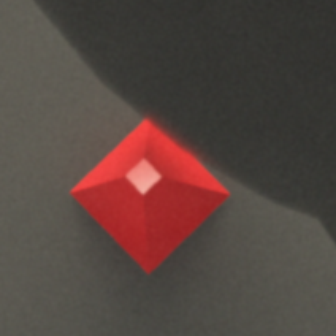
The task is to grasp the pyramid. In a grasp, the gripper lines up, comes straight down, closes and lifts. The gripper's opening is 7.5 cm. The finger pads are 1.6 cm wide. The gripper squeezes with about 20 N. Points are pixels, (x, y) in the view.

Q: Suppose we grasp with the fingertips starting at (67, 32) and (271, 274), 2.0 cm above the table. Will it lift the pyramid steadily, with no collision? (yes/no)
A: yes
